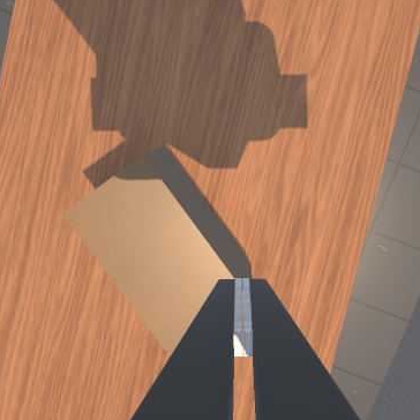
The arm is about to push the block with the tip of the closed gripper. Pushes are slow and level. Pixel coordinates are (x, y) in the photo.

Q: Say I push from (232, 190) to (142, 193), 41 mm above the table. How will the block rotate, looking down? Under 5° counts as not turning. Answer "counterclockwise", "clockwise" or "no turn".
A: counterclockwise
